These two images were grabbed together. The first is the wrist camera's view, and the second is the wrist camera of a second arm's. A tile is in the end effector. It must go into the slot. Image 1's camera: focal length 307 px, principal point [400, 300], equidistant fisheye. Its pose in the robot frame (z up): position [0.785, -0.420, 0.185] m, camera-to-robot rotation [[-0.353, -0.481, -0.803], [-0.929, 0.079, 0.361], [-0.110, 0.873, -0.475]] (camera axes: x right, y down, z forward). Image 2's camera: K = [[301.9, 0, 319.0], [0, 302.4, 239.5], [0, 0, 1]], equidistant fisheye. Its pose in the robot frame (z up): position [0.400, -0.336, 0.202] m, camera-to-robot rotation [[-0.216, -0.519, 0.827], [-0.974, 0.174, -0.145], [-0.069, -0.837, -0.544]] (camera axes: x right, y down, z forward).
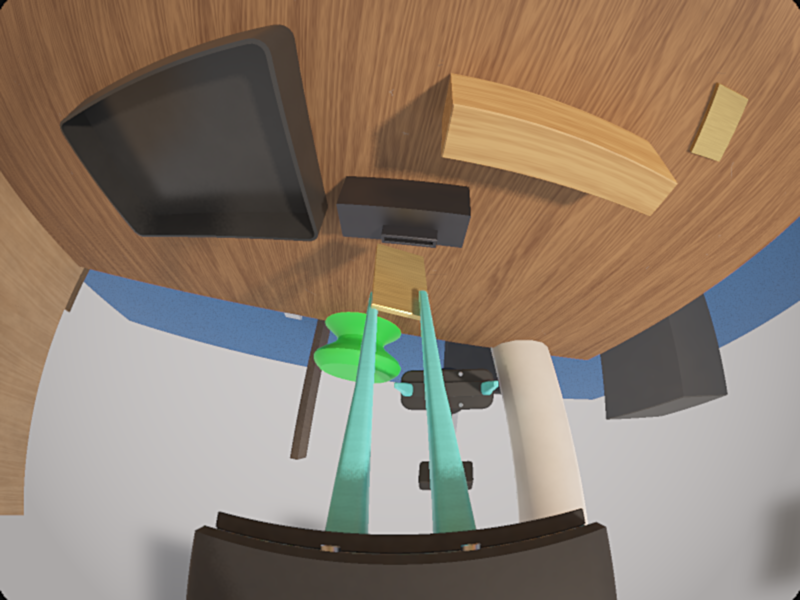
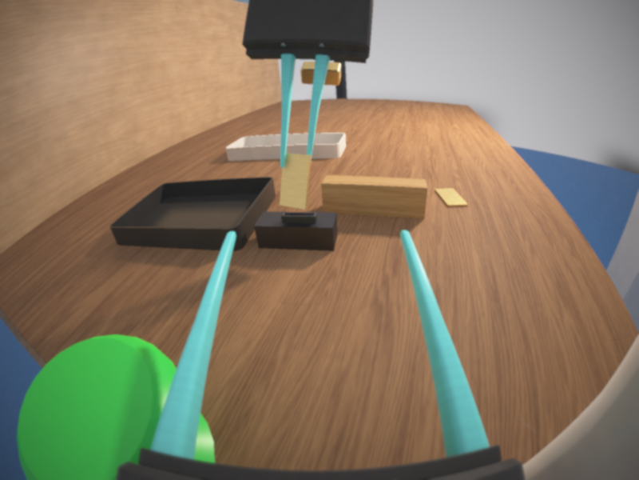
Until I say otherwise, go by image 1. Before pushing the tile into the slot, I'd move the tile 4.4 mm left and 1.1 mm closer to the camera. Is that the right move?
No. That move goes the wrong way. Swing the tile's back end 5° left and 19° farther from the camera, pivoting on its tip. Turn it 18° counterclockwise, as seen from its back end. Shift the tile 4.4 mm right and 1.1 mm closer to the camera. Then guide it straight in.
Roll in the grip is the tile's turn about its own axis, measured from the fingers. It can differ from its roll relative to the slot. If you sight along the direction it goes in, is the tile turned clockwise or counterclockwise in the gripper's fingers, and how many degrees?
Clockwise, 20 degrees
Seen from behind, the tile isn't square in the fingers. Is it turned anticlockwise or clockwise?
clockwise
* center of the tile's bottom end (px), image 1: [400, 251]
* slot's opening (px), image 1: [408, 241]
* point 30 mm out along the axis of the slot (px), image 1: [403, 284]
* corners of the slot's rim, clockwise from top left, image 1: [384, 237], [433, 242], [432, 246], [384, 241]
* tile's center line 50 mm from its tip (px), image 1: [401, 313]
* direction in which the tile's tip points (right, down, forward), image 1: [-0.01, -0.69, 0.73]
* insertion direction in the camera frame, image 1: [0.11, -0.87, 0.47]
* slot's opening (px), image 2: [298, 214]
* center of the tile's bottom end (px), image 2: [292, 207]
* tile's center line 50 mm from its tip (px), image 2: [297, 154]
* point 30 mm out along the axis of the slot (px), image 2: [295, 184]
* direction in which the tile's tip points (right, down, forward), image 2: [-0.09, 0.96, 0.28]
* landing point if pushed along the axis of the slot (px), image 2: [293, 214]
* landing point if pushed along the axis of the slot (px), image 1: [401, 241]
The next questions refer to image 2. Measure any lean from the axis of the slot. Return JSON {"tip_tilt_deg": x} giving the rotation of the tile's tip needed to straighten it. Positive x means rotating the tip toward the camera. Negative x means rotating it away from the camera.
{"tip_tilt_deg": -16}
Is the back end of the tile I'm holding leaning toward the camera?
No.
